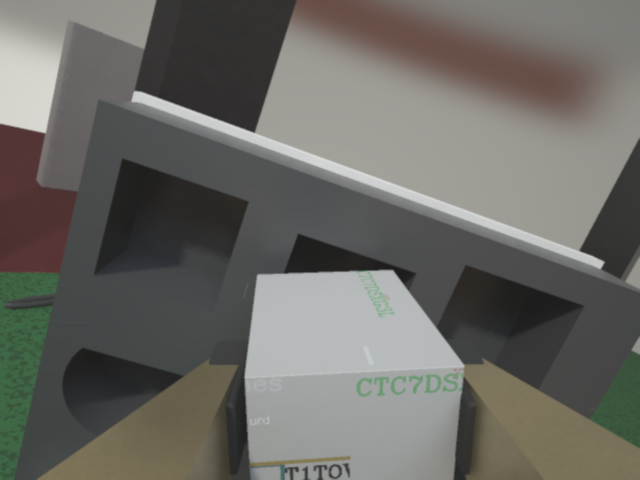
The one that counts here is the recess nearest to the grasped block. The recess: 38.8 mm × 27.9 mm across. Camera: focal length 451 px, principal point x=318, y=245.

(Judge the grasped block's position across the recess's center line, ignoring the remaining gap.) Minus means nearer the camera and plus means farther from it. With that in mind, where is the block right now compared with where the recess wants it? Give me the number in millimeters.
+1.5 mm
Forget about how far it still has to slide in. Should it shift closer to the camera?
Yes
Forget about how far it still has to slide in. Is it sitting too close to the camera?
No
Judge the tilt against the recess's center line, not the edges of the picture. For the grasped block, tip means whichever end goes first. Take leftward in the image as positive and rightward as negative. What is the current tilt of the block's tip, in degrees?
2°
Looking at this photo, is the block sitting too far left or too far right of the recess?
It's sitting too far left.
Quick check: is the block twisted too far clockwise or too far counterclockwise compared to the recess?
counterclockwise
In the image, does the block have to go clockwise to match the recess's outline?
Yes.
